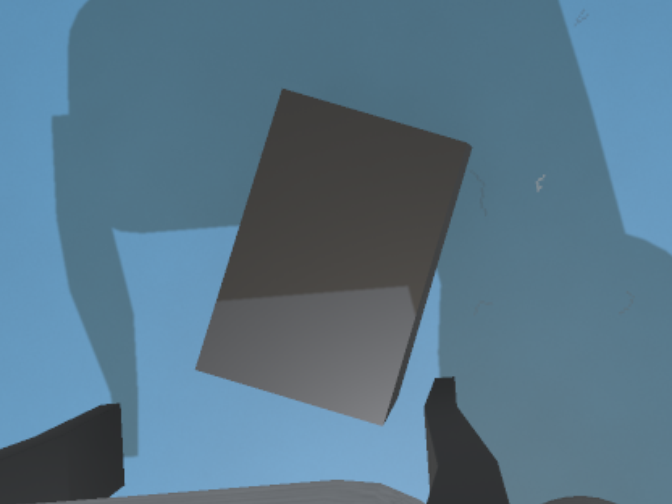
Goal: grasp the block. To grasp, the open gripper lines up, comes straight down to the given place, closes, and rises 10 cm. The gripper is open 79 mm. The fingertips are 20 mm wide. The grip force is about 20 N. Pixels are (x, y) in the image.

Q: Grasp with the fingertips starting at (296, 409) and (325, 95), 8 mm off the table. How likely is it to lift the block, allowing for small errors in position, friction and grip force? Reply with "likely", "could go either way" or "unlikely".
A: could go either way
